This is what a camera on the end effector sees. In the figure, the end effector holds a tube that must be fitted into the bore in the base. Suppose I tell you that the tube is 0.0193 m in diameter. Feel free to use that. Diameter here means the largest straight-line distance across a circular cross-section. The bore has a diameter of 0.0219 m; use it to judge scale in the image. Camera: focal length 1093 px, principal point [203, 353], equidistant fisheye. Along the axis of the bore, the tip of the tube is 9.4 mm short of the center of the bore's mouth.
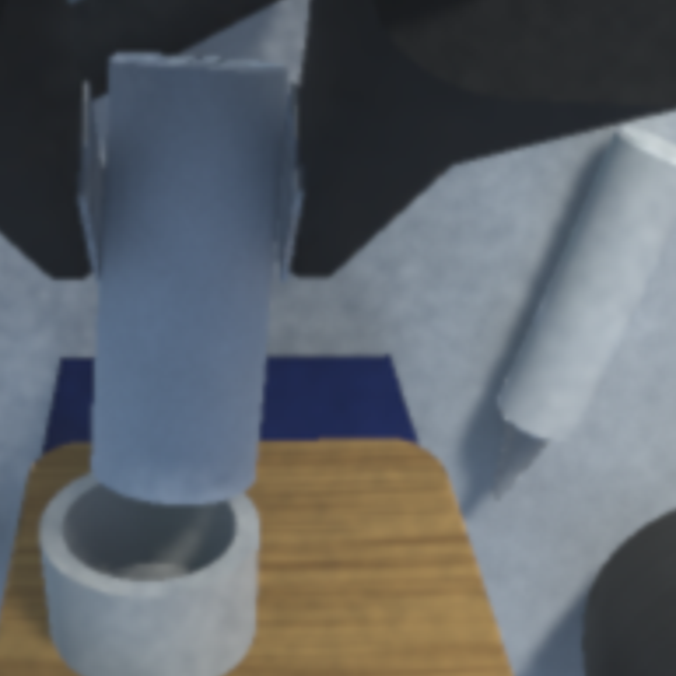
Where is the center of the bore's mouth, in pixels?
[149, 524]
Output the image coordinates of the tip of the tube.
[173, 469]
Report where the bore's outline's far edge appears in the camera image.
[148, 473]
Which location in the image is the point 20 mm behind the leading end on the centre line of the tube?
[183, 305]
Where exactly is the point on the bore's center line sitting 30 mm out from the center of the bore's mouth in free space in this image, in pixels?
[141, 307]
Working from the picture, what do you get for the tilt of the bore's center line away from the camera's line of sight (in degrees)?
52
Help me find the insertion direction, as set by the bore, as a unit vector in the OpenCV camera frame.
[0.00, 0.87, 0.49]
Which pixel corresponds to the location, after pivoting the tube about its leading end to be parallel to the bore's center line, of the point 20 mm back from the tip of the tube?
[170, 318]
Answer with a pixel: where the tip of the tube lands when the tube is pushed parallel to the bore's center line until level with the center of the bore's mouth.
[174, 532]
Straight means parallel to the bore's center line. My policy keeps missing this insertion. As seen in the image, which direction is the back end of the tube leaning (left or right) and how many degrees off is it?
Right, 4 degrees
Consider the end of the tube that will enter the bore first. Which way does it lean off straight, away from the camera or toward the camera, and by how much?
Toward the camera, 12°
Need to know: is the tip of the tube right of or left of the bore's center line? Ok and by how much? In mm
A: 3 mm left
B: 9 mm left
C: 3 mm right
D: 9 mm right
C
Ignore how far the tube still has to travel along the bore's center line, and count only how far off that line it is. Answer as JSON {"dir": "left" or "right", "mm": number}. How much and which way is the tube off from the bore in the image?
{"dir": "right", "mm": 3}
